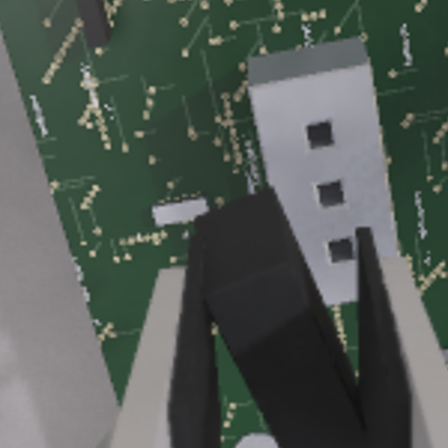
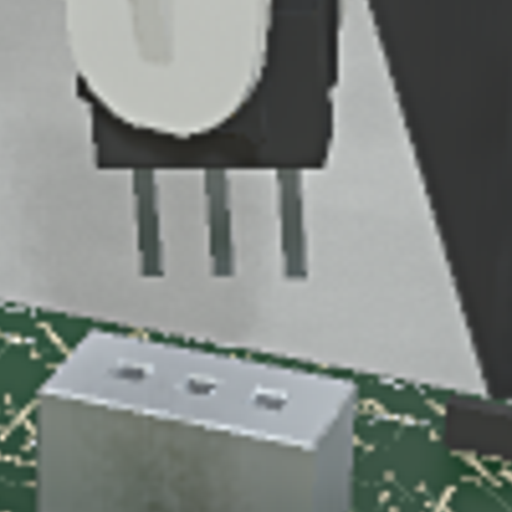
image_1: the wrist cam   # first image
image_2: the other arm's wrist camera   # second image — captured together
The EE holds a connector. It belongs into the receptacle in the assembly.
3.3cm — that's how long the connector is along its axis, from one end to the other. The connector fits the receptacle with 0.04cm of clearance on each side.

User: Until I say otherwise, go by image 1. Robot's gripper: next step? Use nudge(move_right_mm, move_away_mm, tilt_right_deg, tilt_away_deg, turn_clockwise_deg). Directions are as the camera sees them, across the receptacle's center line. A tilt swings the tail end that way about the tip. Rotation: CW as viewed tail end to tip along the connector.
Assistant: nudge(8.7, -1.0, -4, -4, 11)

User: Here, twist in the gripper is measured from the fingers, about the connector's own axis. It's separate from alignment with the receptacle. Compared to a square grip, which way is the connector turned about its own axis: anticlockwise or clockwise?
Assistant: anticlockwise
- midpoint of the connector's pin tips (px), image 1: (266,236)
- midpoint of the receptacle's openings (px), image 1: (331,195)
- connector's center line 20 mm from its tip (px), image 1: (282,318)
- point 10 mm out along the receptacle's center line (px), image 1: (335,223)
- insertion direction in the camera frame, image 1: [-0.06, -0.49, 0.87]
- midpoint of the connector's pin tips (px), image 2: (225,272)
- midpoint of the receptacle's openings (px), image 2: (198,384)
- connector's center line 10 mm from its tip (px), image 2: (218,190)
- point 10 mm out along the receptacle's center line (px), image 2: (200,301)
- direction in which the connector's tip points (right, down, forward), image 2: [0.09, 0.94, 0.32]
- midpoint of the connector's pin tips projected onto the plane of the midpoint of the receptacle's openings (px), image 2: (222,349)
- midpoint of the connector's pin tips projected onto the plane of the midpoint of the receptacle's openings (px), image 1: (265,209)
